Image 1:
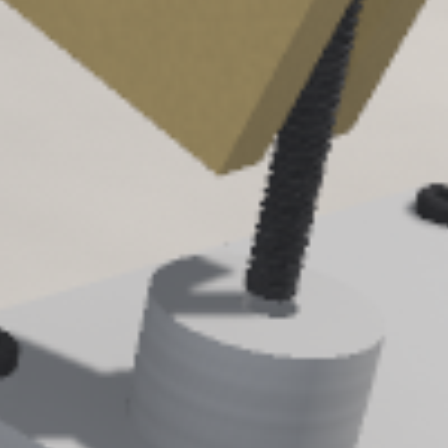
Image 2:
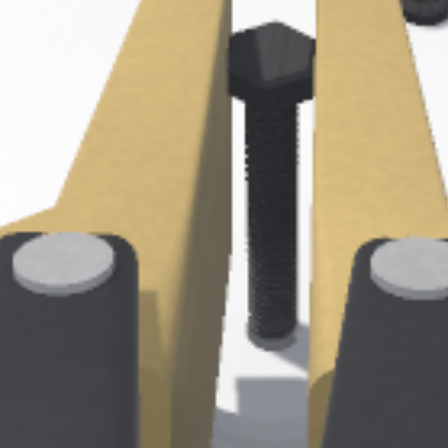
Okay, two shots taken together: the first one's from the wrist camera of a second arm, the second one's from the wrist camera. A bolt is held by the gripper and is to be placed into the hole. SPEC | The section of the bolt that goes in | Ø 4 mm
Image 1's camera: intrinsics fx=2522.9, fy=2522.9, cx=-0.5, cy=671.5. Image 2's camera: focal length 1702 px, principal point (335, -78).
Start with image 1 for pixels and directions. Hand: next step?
It's lined up and straight, so push it straight in.
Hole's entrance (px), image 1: (267, 304)
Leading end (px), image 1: (269, 290)
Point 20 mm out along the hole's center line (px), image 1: (328, 31)
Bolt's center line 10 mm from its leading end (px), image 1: (299, 157)
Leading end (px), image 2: (273, 322)
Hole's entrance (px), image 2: (273, 329)
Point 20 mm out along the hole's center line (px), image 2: (272, 153)
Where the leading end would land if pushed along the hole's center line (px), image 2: (273, 330)
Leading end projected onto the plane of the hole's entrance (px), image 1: (266, 303)
